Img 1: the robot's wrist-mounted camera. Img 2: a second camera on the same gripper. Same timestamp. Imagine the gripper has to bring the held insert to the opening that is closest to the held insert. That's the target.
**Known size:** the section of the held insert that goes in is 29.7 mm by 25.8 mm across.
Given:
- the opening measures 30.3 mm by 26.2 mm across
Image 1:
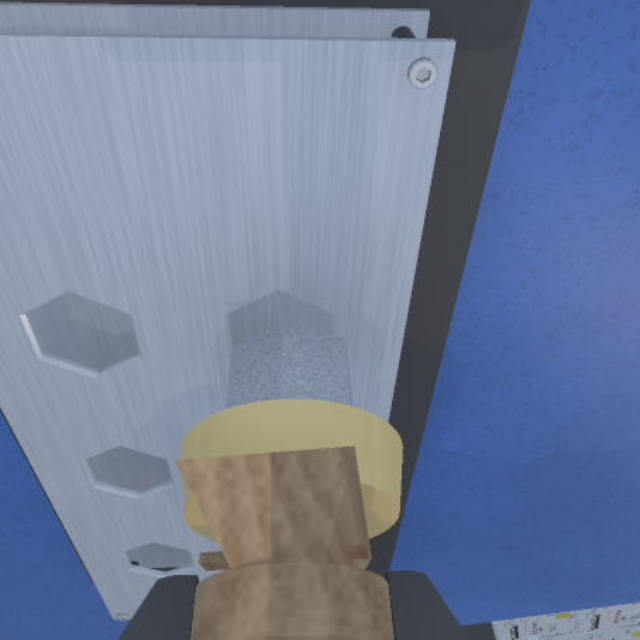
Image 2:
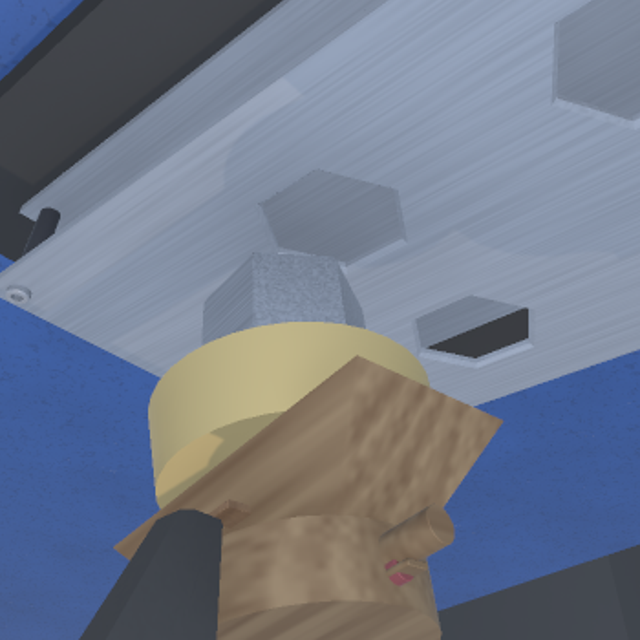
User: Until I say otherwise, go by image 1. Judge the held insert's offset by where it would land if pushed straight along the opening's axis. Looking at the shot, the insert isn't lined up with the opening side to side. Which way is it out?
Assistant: Right

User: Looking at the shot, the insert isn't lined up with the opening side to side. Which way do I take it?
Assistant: Left

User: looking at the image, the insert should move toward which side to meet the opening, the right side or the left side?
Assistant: the left side

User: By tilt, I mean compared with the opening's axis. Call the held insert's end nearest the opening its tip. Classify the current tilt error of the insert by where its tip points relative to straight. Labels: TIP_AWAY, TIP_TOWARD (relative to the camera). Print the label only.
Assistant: TIP_TOWARD

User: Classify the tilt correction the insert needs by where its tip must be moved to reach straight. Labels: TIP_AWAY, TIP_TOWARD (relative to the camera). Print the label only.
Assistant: TIP_AWAY

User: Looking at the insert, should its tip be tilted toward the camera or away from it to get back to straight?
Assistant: away

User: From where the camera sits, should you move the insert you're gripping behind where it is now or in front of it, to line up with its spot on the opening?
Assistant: Behind

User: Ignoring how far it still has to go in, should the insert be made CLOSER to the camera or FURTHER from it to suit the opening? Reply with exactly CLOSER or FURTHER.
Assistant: FURTHER

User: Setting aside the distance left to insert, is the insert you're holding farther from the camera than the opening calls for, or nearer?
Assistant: Nearer

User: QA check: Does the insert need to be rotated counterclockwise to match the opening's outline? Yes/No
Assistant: No

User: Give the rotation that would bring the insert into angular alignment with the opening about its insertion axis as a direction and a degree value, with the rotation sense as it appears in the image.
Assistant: clockwise 9 deg

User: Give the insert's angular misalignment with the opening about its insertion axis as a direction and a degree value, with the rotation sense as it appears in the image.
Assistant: anticlockwise 9 deg
